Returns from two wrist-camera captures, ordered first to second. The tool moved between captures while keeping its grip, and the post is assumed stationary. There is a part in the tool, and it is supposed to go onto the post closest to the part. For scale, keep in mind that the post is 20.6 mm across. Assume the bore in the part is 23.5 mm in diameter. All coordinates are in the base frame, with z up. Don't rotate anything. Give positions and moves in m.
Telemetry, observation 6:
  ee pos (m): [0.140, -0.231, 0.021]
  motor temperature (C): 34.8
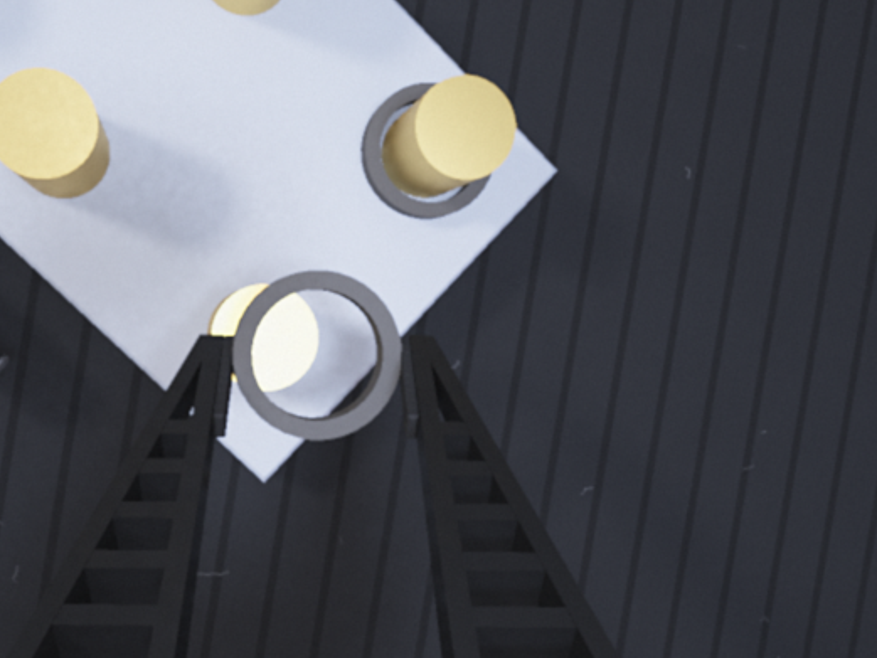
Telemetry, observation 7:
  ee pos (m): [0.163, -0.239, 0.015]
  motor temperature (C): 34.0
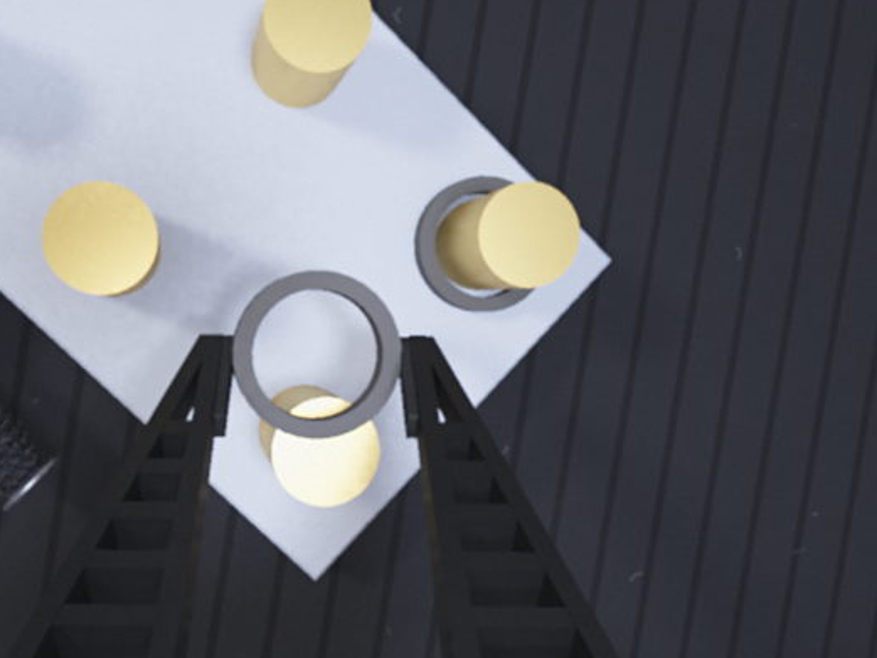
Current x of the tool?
0.163 m
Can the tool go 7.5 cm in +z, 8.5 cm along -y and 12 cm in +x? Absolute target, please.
[0.283, -0.324, 0.090]
